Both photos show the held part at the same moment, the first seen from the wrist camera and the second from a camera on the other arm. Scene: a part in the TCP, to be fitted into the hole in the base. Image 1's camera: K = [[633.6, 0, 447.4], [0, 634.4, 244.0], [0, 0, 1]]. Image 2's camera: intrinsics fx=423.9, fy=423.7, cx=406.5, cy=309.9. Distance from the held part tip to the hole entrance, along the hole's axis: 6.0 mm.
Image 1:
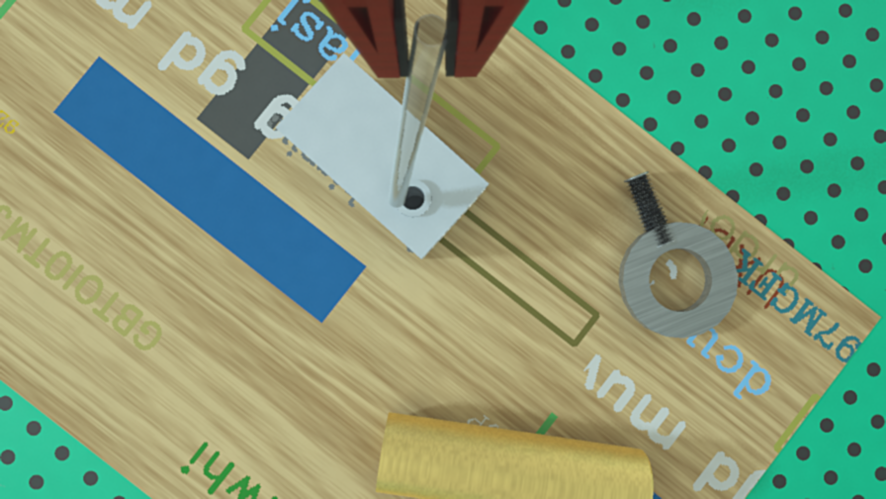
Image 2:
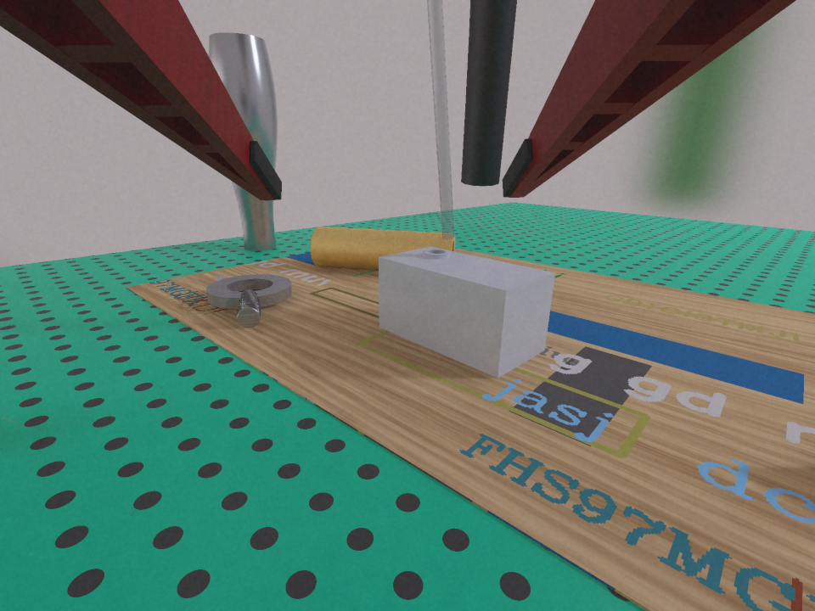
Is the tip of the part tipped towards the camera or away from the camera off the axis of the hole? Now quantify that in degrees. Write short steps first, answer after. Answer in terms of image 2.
If it were straight, the part would be seen about 79° from end-on
It's seen about 71° from end-on
Its back end leans 79 - 71 = 8° towards the camera, so its tip points away from the camera
Answer: 8 degrees away

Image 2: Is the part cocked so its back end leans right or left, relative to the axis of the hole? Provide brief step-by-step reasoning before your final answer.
Tip at [448, 237]
50 mm back along its center line: [441, 109]
If it were straight, that would be at [454, 109]
The difference has a component of 13.2 px left
At about 2.64 px/mm, that's 13.2 / 2.64 = 5.0 mm
Its back end leans asin(5.0 / 50) = 6° that way, so its tip points right
Answer: Left

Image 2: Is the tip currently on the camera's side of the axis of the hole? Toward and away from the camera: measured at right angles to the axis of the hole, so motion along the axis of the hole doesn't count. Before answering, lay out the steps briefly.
Tip at [448, 237], hole at [436, 251]
Gap along the axis ≈ 6.0 mm
Pushed straight in, it lands at [447, 251]
Its miss has a component of 0.6 px away from the camera
Scale that way ≈ 0.5 px/mm
Offset = 0.6 / 0.5 = 1.2 mm
Answer: No

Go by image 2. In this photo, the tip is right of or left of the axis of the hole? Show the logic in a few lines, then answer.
Tip at [448, 237], hole at [436, 251]
Gap along the axis ≈ 6.0 mm
Pushed straight in, it lands at [447, 251]
Its miss has a component of 11.1 px right
Scale that way ≈ 2.32 px/mm
Offset = 11.1 / 2.32 = 4.8 mm
Answer: Right
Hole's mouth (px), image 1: [412, 198]
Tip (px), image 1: [396, 199]
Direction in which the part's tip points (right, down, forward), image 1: [-0.13, 0.16, 0.98]
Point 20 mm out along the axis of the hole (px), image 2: [438, 204]
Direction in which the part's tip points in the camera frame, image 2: [0.10, 0.88, 0.47]
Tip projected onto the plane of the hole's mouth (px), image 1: [397, 201]
